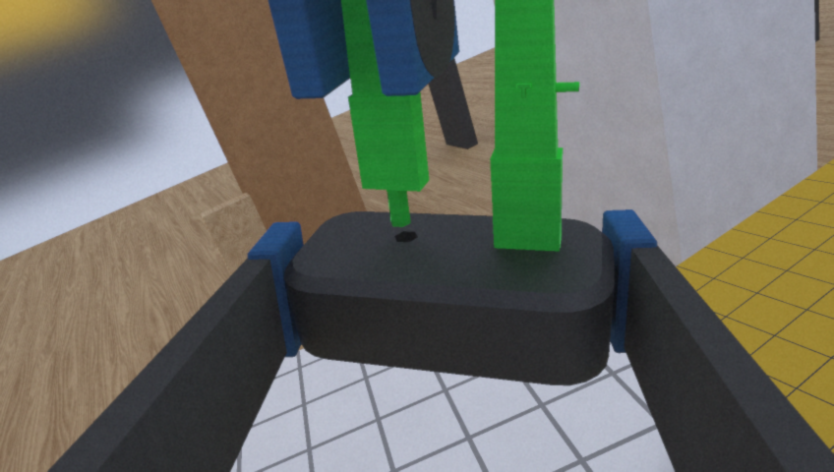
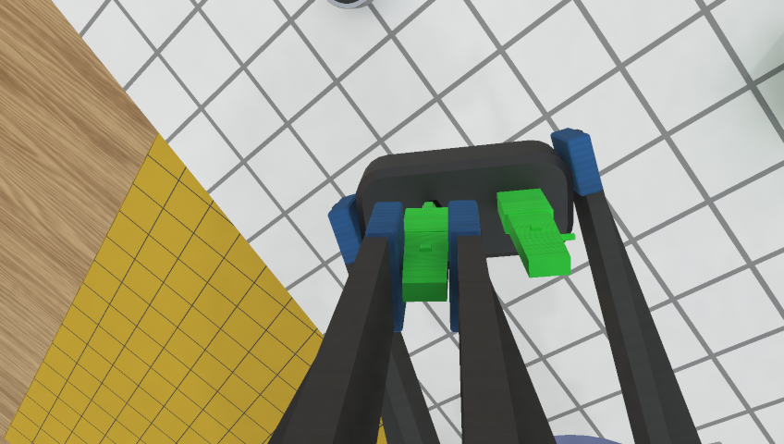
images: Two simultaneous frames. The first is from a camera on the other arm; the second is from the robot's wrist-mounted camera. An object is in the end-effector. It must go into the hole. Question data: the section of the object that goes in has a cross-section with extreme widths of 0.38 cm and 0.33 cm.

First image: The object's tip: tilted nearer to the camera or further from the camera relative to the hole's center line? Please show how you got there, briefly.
If it were straight, the object would be seen about 63° from end-on
It's seen about 64° from end-on
Its tail end leans 64 - 63 = 1° further from the camera, so its tip points nearer to the camera
Final answer: Nearer
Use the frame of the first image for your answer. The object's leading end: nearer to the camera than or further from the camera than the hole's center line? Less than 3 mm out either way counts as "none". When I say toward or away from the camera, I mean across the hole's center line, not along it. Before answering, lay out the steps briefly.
The first image: tip at (400, 222), hole at (406, 236)
The second image: tip at (429, 207), hole at (433, 207)
Let g be the gap along the axis, d the offset away from the first image's camera, and s the offset to the right in the first image
s ≈ -0.6 mm
In the first image it looks 2.6 mm out along the axis: 0.88 g + 0.48 d = 2.6
In the second image it looks 0.2 mm out along the axis: 0.33 g - 0.85 d - 0.41 s = 0.2
Solving: g = 2.4 mm, d = 1.0 mm
Final answer: none
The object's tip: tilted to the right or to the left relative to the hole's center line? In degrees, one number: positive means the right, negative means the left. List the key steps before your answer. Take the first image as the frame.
Tip at (400, 222)
20 mm back along its center line: (386, 112)
If it were straight, that would be at (386, 113)
The difference has a component of 0.4 px to the right
At about 6.22 px/mm, that's 0.4 / 6.22 = 0.1 mm
Its tail end leans asin(0.1 / 20) = 0° that way
Final answer: 0
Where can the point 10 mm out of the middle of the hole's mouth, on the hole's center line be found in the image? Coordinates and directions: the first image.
(399, 185)
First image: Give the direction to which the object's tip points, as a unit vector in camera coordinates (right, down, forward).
[0.10, 0.88, 0.46]
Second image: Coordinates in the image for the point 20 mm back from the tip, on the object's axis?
(427, 236)
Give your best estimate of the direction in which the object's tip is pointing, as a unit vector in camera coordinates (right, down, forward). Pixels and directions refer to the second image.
[0.08, -0.33, 0.94]
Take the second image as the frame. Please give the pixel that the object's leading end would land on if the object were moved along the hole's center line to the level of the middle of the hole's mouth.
(429, 204)
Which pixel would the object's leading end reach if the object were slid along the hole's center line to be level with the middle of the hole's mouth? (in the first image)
(402, 234)
